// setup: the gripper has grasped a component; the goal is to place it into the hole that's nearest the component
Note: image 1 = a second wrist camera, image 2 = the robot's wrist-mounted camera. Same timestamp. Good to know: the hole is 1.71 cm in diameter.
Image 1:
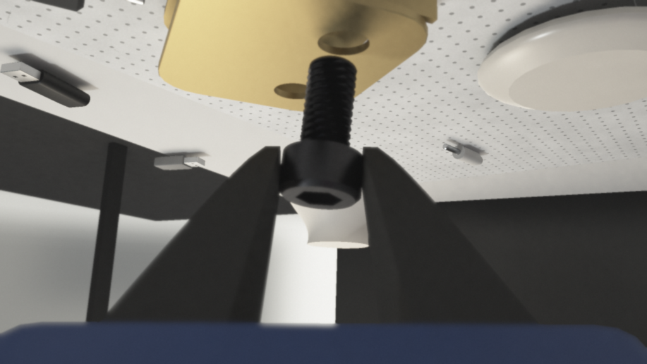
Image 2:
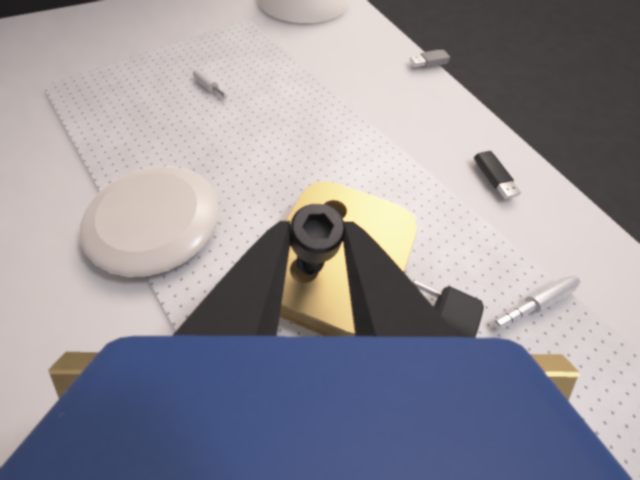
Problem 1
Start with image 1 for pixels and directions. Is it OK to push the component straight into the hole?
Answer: No. Tilt the component's tail end 4° to the right and 7° further from the camera, pivoting on its tip. Shift the component 3.2 mm to the right. Then slide it straight in.
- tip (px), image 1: (332, 67)
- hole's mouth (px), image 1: (343, 43)
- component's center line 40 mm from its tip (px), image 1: (320, 183)
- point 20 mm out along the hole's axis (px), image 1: (342, 101)
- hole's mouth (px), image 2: (304, 269)
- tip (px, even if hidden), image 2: (310, 262)
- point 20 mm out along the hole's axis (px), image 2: (304, 252)
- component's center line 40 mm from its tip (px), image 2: (317, 230)
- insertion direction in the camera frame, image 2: [-0.04, 0.52, 0.85]
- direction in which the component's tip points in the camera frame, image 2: [-0.10, 0.41, 0.90]
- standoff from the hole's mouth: 8.6 mm
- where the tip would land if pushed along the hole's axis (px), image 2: (310, 269)
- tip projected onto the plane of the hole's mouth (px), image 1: (333, 43)
